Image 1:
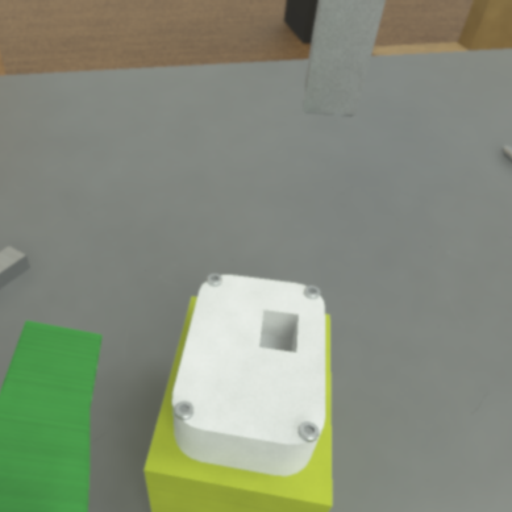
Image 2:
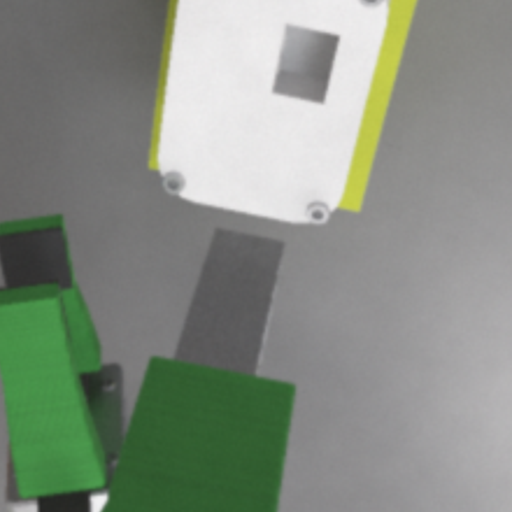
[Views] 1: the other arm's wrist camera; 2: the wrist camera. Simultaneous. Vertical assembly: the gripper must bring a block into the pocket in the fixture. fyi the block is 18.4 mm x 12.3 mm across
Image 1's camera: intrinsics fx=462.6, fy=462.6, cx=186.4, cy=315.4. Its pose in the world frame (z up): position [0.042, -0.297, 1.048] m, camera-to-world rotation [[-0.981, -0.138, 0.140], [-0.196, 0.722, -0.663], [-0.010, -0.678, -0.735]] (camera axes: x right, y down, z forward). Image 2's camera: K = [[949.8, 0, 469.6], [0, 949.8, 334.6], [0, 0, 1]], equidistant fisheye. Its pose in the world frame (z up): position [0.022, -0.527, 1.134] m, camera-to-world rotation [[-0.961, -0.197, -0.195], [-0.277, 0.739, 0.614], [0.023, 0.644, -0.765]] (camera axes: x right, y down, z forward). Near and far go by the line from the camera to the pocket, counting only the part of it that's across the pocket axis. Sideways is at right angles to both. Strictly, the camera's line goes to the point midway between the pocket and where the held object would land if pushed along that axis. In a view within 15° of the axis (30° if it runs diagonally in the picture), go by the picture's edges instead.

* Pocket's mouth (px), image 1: (279, 330)
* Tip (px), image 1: (328, 100)
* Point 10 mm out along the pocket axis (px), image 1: (283, 313)
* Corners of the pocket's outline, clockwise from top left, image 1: (263, 309), (298, 314), (296, 352), (259, 347)
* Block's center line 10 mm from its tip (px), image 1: (337, 58)
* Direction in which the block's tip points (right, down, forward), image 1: [0.01, 0.68, 0.74]
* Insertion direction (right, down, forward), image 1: [0.01, 0.68, 0.74]
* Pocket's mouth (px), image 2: (305, 64)
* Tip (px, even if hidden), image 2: (244, 273)
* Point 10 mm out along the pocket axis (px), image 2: (300, 80)
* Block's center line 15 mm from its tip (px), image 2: (229, 326)
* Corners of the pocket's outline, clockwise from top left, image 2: (285, 23), (340, 35), (324, 104), (271, 93)
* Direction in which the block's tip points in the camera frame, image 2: [-0.02, -0.64, 0.76]
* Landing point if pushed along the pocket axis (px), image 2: (304, 67)
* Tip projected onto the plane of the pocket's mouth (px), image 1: (279, 331)
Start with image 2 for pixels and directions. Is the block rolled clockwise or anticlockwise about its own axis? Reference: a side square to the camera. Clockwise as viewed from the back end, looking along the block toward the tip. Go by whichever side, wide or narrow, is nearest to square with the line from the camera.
Anticlockwise
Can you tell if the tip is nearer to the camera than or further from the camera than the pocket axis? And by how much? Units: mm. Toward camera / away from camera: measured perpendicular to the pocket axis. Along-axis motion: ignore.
0.8 mm further
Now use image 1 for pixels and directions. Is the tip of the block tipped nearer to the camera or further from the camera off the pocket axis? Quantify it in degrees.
0 degrees
